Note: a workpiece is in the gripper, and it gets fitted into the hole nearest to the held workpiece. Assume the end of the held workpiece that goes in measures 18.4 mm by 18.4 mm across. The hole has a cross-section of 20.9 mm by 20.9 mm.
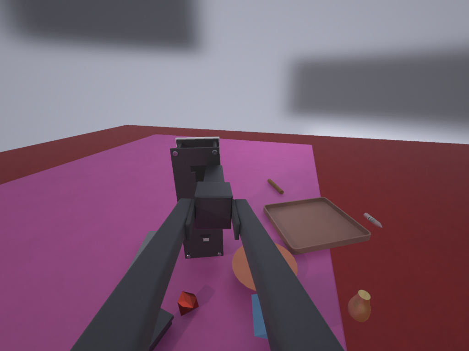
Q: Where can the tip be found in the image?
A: (214, 172)
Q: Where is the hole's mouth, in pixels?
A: (200, 174)
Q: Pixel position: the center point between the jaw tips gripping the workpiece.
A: (213, 205)
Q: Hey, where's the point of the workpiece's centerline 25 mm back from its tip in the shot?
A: (214, 178)
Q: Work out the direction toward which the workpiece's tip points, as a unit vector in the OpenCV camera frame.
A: [-0.10, -0.29, 0.95]
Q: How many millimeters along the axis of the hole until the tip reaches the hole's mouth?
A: Can't tell exactly from this far: probably 0 to 26 mm. A closer look would help.
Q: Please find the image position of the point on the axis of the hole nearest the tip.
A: (200, 175)
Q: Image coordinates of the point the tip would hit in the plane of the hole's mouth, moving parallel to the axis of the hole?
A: (214, 171)
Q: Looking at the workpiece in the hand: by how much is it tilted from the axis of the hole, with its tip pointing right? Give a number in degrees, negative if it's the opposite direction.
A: 1
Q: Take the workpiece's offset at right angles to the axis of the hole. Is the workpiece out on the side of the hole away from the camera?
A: No
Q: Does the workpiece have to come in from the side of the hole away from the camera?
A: No
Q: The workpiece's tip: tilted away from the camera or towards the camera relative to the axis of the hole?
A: Away
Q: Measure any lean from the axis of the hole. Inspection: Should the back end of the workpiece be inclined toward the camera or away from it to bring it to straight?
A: The back end should be inclined 7° away from the camera.
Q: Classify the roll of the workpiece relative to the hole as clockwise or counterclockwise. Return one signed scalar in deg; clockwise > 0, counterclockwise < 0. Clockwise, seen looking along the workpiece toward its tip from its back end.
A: 4
